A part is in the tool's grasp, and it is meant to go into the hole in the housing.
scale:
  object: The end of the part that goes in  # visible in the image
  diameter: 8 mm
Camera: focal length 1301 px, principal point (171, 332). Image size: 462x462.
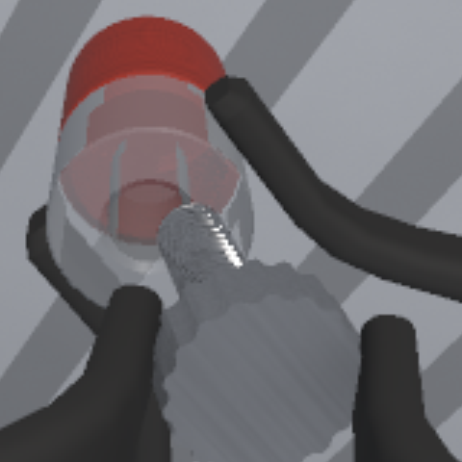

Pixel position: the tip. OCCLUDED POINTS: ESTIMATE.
(190, 234)
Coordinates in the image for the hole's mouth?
(150, 227)
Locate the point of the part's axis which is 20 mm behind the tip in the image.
(232, 319)
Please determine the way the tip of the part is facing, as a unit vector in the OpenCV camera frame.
[-0.19, -0.49, 0.85]
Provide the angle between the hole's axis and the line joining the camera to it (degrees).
24
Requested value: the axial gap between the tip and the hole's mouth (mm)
1.7
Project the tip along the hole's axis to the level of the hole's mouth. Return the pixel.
(190, 227)
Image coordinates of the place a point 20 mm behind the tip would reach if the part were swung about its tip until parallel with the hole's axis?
(197, 316)
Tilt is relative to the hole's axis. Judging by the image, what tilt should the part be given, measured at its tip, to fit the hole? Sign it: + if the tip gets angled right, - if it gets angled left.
10°
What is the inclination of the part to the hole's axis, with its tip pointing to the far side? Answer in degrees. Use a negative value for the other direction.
-2
